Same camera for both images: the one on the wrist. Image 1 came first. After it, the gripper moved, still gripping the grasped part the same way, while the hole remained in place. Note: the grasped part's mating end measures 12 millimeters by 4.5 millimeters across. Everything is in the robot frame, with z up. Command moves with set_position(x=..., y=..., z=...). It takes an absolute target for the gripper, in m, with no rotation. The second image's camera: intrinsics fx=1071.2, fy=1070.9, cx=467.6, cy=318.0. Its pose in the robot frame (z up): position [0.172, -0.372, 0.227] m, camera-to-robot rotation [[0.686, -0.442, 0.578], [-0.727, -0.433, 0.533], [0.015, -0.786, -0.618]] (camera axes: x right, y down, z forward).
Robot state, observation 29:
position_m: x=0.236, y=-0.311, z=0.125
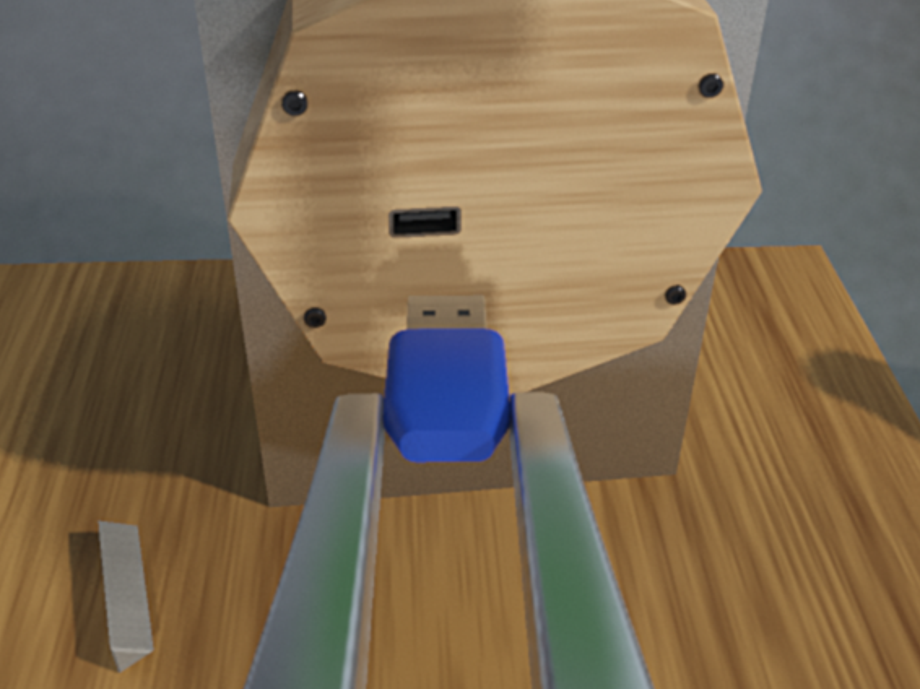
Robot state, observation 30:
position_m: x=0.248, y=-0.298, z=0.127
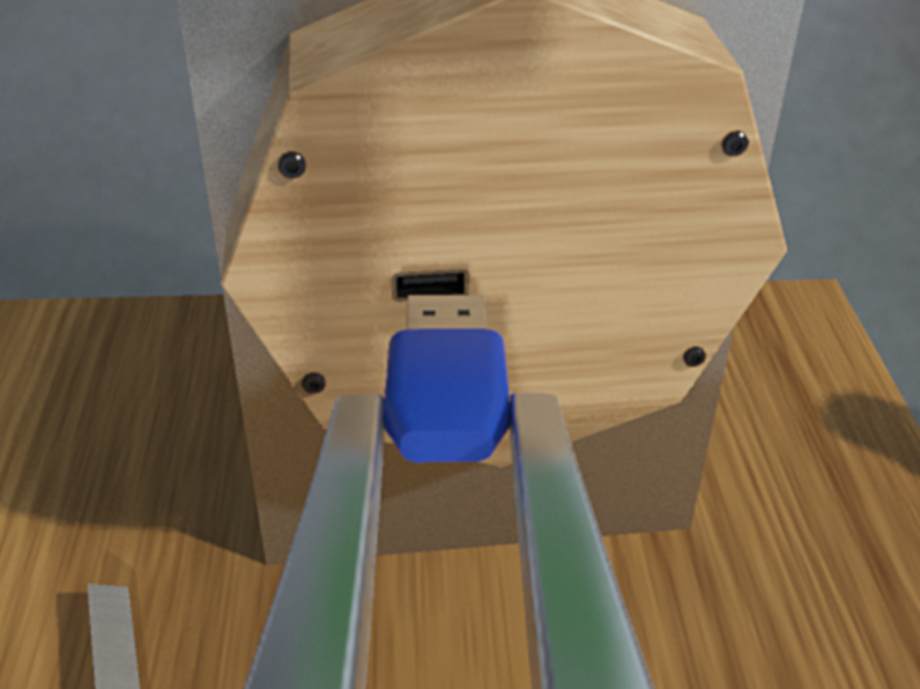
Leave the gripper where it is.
set_position(x=0.248, y=-0.298, z=0.127)
